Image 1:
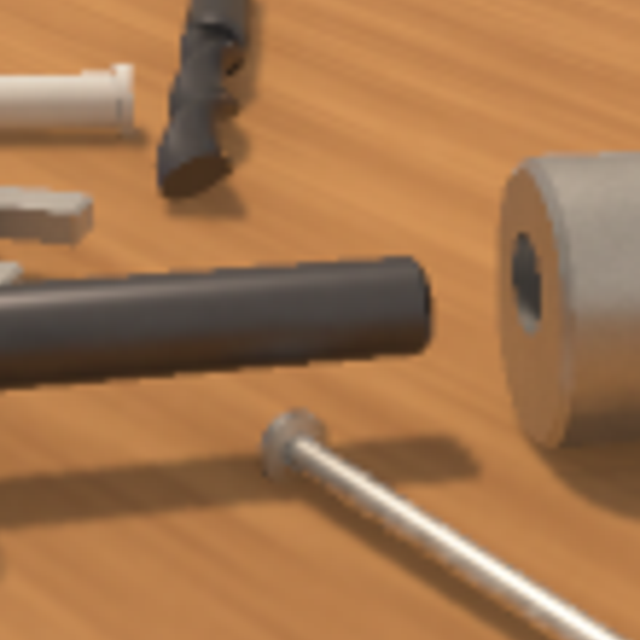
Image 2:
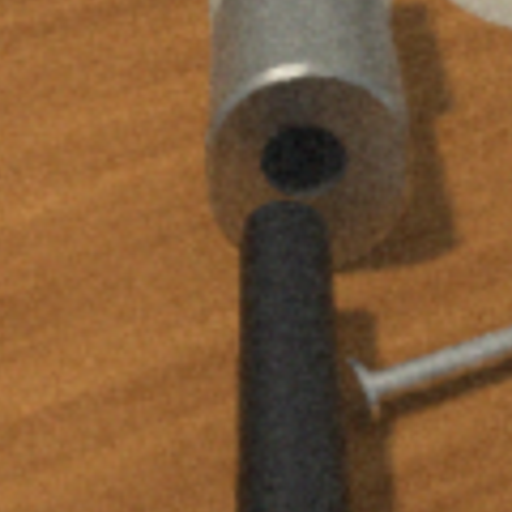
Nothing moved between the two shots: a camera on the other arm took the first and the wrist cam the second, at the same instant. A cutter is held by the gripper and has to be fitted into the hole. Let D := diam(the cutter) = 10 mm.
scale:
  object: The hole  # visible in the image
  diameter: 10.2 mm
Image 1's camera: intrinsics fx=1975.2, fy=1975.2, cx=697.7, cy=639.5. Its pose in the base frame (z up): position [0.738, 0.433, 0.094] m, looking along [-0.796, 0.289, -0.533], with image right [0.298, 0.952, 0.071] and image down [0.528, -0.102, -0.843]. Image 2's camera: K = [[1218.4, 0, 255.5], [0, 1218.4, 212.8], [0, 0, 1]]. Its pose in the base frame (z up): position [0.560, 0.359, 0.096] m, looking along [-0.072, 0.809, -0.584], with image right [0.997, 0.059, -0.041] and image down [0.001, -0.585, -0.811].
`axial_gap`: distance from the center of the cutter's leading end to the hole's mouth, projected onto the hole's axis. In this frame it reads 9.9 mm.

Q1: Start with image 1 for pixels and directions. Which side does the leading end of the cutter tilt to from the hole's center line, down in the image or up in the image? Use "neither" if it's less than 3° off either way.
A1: neither

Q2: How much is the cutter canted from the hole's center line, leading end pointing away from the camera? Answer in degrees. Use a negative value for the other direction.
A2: 0

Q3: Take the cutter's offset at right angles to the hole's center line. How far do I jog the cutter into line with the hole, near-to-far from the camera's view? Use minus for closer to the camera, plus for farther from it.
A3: -3.3 mm

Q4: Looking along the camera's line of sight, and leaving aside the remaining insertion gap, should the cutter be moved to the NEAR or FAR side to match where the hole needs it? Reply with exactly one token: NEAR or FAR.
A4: NEAR

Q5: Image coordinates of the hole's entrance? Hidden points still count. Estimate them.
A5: (526, 283)

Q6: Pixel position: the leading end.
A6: (424, 304)

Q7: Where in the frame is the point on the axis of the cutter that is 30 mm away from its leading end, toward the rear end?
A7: (116, 328)

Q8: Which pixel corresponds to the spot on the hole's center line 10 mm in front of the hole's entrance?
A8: (429, 291)

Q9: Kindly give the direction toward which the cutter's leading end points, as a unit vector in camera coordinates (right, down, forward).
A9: [0.93, -0.13, 0.33]

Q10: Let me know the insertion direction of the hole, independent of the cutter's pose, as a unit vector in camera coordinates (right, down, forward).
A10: [0.93, -0.13, 0.33]

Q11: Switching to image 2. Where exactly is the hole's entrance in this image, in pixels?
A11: (304, 162)

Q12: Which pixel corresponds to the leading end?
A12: (284, 231)

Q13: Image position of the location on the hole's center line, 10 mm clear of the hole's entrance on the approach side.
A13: (307, 212)

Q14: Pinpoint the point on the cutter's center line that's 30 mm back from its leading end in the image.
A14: (291, 427)

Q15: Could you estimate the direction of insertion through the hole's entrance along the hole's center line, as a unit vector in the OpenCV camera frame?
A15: [0.00, -0.58, 0.81]

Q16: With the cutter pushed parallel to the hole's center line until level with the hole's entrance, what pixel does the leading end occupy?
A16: (283, 180)

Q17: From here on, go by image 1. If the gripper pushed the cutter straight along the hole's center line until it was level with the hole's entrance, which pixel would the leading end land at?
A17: (519, 297)

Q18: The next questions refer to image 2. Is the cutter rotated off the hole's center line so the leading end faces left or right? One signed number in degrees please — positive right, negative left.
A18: 0
